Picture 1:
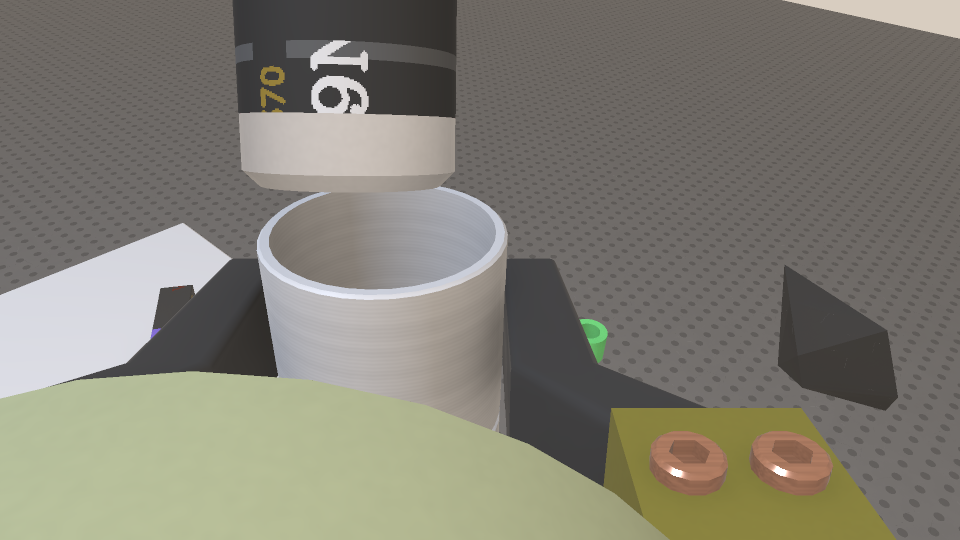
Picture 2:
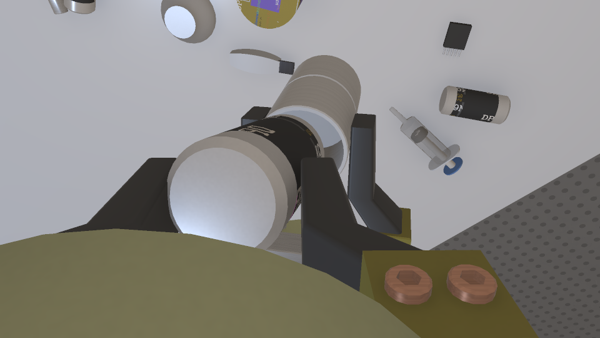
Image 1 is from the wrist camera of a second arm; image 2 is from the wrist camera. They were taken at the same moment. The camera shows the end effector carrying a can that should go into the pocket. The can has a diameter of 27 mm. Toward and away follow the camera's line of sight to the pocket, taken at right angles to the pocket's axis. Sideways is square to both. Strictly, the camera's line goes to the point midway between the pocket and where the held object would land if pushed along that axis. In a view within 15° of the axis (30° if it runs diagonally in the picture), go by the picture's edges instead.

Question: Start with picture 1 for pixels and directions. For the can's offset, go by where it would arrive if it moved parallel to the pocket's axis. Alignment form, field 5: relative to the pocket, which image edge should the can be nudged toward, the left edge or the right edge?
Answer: Right edge

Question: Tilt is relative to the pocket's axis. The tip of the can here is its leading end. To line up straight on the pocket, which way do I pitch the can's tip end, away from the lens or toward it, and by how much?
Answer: Away from the lens, 19°

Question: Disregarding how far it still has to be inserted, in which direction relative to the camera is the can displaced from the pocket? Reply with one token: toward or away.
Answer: away

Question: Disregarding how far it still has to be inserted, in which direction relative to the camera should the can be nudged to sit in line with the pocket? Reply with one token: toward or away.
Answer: toward

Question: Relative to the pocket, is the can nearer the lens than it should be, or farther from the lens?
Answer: Farther

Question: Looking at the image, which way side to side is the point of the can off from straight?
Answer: Left

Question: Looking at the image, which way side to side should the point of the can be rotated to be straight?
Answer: Right

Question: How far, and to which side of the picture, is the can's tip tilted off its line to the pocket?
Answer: 3° to the left
